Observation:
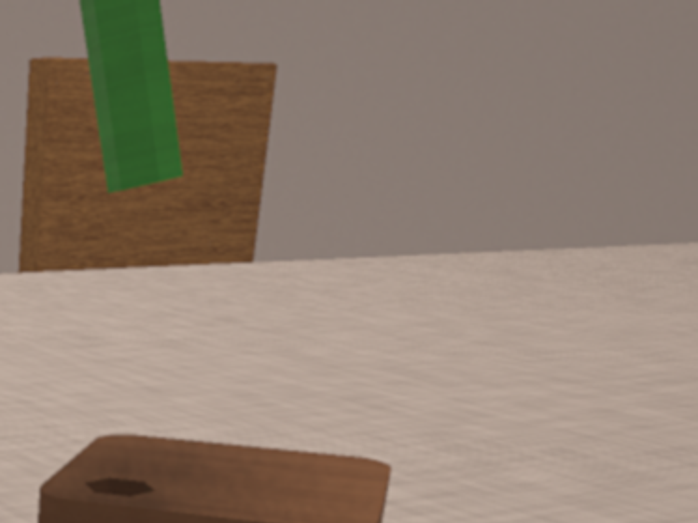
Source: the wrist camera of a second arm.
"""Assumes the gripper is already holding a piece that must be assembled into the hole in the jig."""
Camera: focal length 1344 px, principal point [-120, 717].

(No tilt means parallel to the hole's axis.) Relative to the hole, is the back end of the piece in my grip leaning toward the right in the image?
No
